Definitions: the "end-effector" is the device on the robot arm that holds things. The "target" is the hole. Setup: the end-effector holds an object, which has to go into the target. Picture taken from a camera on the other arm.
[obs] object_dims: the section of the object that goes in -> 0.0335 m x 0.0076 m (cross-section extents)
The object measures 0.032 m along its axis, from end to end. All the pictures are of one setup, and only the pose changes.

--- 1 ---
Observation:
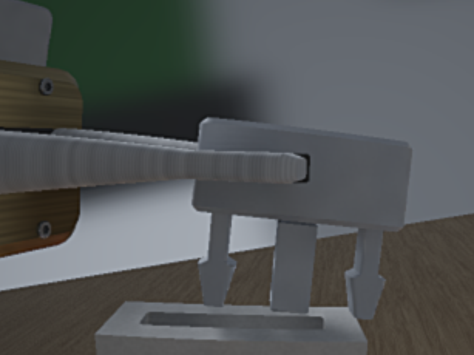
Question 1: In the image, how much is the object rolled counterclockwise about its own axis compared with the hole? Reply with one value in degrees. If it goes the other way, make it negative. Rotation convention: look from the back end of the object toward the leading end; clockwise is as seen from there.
1.2
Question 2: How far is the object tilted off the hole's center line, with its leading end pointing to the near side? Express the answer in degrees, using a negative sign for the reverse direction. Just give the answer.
3.5
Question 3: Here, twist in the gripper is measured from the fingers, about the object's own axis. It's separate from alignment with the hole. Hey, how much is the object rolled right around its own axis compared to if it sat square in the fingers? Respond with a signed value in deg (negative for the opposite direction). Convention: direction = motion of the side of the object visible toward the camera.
23.9
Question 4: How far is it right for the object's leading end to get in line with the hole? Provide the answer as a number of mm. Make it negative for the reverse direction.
-10.1
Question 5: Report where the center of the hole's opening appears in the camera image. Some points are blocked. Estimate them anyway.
(232, 321)
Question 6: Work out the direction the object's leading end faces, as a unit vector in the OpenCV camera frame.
[-0.11, 0.99, 0.08]

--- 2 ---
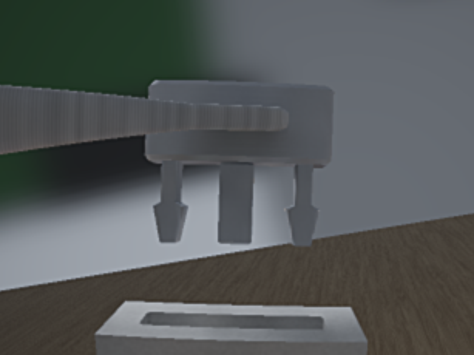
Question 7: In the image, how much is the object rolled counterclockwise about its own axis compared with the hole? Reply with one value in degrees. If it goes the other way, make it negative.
1.9
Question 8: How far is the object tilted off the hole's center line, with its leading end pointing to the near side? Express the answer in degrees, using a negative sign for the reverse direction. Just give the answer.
6.1
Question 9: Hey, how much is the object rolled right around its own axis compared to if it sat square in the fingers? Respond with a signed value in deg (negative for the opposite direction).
-19.3
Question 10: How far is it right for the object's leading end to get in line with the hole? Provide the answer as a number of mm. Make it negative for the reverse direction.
-0.4
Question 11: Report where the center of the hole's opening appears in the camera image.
(232, 321)
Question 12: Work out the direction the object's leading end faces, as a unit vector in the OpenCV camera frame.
[-0.03, 1.00, 0.05]

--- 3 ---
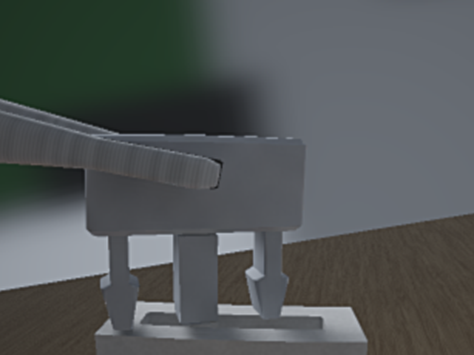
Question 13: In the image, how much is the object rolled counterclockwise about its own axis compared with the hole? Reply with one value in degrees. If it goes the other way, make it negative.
18.5
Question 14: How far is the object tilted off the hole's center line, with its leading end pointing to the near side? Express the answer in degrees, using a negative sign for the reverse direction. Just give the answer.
-2.2
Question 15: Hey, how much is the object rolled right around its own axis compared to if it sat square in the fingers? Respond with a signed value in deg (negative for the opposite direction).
18.5
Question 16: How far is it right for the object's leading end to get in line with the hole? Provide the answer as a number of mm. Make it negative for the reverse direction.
6.8
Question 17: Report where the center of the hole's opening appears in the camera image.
(232, 321)
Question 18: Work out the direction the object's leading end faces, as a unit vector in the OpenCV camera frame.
[-0.06, 0.98, 0.19]

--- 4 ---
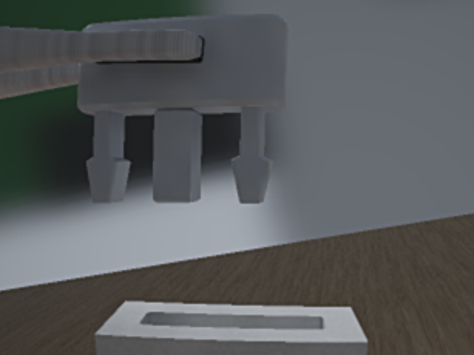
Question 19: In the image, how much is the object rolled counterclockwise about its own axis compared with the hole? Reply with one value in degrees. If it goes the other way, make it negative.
-5.4
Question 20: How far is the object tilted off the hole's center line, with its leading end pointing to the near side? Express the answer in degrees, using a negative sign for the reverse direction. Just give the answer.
3.2
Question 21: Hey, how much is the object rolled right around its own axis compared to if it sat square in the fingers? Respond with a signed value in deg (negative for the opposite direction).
-0.6
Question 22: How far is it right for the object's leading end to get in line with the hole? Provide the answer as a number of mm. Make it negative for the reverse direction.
10.0
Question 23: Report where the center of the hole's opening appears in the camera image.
(232, 321)
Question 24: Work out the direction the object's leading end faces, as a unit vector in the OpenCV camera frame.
[-0.02, 0.99, 0.10]

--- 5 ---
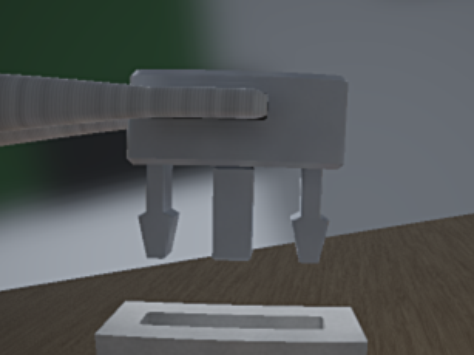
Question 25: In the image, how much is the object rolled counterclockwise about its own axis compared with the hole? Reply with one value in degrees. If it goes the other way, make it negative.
0.0
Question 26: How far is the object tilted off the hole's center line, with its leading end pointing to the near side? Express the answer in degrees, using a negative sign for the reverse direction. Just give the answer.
0.0
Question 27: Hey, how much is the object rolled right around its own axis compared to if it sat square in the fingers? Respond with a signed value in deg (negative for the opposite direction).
0.0
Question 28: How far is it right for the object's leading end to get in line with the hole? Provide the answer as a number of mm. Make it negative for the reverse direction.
0.0
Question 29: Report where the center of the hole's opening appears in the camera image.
(232, 321)
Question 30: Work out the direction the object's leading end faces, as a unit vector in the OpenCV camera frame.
[-0.05, 0.99, 0.15]

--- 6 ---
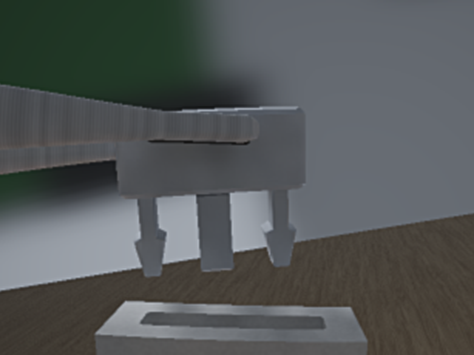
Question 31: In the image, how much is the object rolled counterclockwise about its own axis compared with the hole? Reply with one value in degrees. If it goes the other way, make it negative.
8.5
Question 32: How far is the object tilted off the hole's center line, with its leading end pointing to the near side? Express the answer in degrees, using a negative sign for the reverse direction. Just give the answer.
-6.8
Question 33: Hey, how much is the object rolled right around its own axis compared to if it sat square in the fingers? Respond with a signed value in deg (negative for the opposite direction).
-15.7
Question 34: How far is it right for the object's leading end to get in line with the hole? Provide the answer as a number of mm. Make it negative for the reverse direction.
3.1
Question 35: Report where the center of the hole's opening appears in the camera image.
(232, 321)
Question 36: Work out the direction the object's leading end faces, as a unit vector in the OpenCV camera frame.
[-0.01, 0.96, 0.28]

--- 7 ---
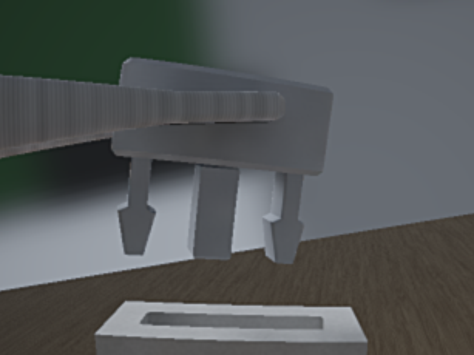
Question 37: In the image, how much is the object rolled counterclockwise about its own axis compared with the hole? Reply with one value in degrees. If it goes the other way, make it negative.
16.6
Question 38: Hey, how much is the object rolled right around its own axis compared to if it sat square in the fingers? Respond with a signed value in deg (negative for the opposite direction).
-11.1
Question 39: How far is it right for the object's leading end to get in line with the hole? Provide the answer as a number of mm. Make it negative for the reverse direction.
4.5
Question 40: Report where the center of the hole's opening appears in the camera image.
(232, 321)
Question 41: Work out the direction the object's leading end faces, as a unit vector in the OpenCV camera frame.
[-0.14, 0.98, 0.13]

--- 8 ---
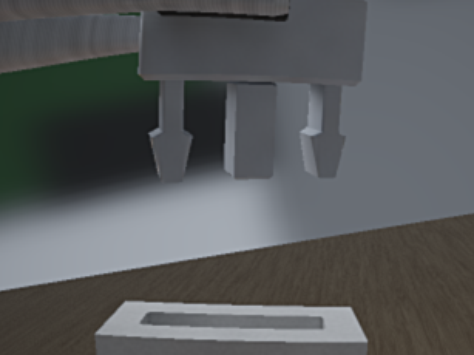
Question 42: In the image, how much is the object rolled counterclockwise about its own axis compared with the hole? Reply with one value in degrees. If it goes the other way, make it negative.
17.3
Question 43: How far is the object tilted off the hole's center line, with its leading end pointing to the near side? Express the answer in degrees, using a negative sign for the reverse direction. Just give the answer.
-8.6
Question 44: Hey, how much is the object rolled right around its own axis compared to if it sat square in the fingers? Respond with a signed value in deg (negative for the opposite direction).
17.4
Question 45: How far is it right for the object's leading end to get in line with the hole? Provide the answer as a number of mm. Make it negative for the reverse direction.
-2.3
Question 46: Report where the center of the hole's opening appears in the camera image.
(232, 321)
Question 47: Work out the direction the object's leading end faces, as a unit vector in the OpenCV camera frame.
[-0.07, 0.95, 0.30]
